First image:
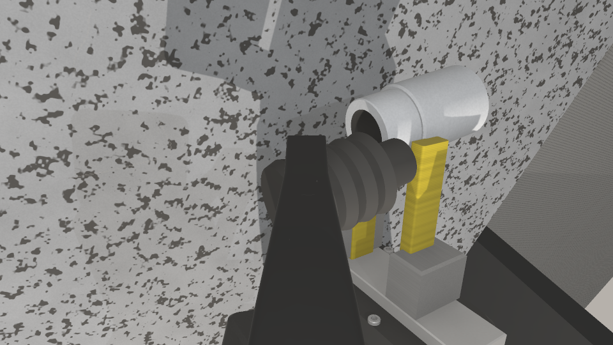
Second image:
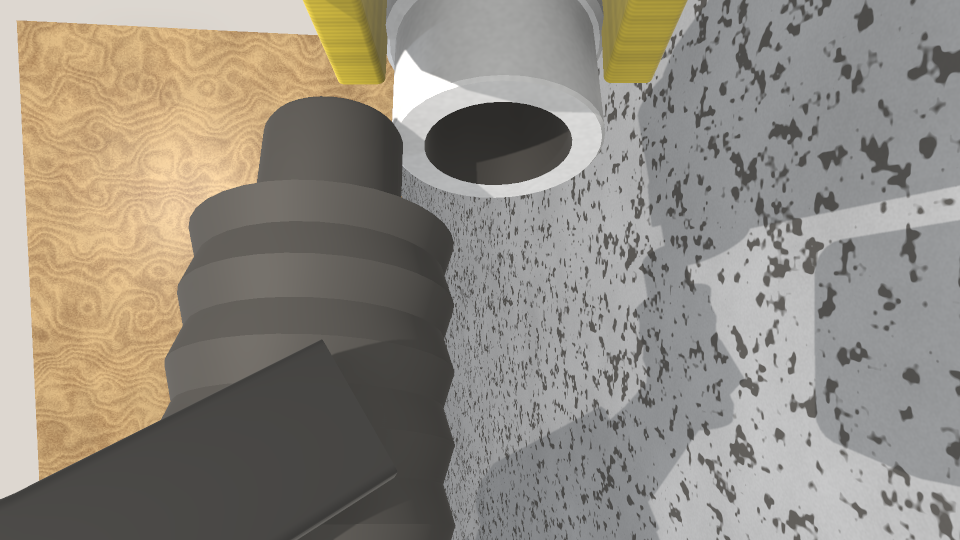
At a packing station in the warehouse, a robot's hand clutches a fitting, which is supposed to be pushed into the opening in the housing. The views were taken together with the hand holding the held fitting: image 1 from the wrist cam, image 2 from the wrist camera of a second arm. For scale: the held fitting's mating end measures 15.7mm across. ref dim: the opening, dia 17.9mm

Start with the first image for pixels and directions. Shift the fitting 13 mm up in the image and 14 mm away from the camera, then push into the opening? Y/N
Yes. It's already straight, so go ahead.
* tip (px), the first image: (400, 160)
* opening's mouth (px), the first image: (365, 133)
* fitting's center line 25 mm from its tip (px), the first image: (339, 185)
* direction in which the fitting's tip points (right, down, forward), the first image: [0.85, -0.32, 0.42]
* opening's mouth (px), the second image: (498, 147)
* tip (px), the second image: (335, 136)
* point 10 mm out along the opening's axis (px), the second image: (500, 221)
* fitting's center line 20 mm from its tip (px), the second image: (322, 299)
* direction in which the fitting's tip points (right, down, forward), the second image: [-0.02, -0.92, 0.39]
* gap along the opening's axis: 0 mm
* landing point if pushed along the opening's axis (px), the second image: (335, 133)
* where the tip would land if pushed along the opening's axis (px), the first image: (401, 159)

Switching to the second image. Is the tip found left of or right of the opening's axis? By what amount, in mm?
left, 19 mm

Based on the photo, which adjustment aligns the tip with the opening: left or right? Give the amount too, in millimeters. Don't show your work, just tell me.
right, 19 mm
